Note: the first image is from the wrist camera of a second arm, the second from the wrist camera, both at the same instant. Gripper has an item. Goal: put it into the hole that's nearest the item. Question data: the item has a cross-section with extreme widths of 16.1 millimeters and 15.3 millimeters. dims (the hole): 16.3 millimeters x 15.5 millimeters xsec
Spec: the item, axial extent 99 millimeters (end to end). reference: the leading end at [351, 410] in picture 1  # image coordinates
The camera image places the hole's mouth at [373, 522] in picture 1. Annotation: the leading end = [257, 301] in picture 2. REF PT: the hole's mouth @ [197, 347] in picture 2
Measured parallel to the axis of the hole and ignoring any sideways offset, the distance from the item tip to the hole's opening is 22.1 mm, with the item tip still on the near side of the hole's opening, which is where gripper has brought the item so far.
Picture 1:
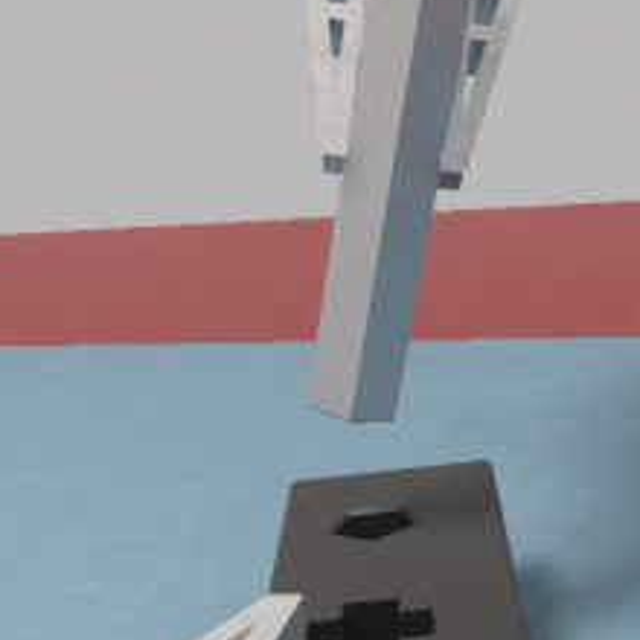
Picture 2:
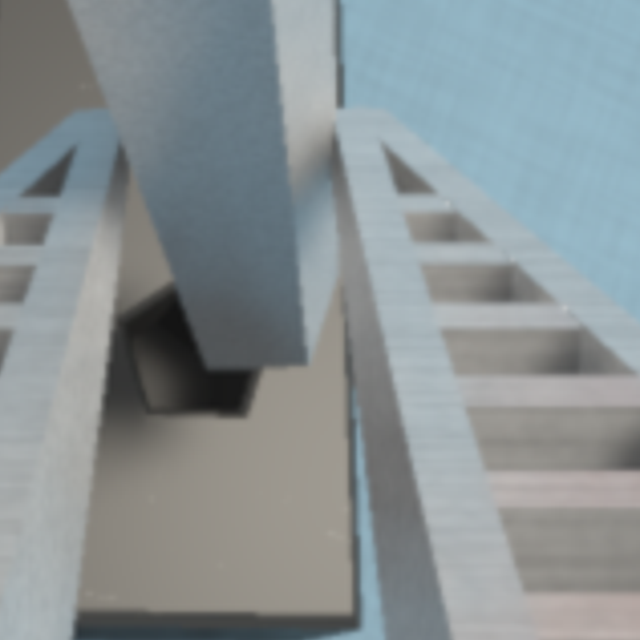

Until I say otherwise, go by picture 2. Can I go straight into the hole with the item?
Not yet. Tilt the item's back end 17° right, pivoting on its leading end. Move the item 1 mm left. Then slide it straight in.
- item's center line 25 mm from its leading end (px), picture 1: [374, 273]
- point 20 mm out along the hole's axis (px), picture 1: [359, 421]
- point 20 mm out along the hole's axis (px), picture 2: [239, 304]
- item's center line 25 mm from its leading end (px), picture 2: [243, 232]
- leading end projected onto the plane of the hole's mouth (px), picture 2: [208, 349]
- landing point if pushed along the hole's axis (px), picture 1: [366, 522]
